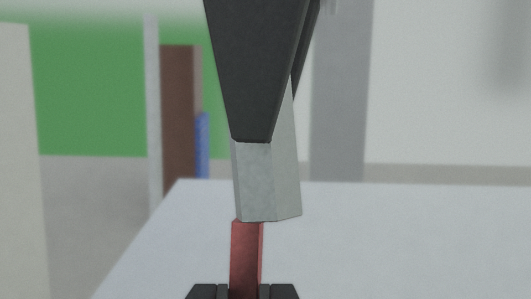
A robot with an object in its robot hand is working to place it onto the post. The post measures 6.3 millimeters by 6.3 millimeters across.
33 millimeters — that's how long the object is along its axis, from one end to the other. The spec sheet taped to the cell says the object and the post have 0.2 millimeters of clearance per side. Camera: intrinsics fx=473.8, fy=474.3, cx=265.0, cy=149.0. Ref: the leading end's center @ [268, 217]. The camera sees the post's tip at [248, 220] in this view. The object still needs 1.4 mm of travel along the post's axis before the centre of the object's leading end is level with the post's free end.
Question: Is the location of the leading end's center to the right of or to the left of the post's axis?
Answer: right

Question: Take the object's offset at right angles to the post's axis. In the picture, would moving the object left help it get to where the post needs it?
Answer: Yes

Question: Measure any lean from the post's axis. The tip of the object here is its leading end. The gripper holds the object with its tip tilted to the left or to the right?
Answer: The tip is tilted to the right.

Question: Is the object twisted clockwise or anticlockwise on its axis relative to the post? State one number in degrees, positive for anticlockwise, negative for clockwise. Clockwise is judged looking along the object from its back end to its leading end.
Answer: 21

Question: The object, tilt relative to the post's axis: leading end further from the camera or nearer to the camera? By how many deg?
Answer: nearer, 1°

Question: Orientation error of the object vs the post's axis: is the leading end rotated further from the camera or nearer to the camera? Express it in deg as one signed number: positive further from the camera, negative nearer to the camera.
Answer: -1

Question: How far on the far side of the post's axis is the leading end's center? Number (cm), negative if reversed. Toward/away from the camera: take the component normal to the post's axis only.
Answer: -0.29

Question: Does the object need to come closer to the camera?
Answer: No.
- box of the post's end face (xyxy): [230, 217, 264, 224]
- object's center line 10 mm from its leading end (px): [264, 170]
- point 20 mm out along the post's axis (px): [251, 128]
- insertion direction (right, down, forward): [-0.04, 1.00, 0.03]
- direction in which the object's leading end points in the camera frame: [0.09, 1.00, 0.01]
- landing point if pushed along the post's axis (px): [268, 223]
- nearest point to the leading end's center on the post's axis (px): [248, 214]
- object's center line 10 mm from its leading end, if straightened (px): [270, 170]
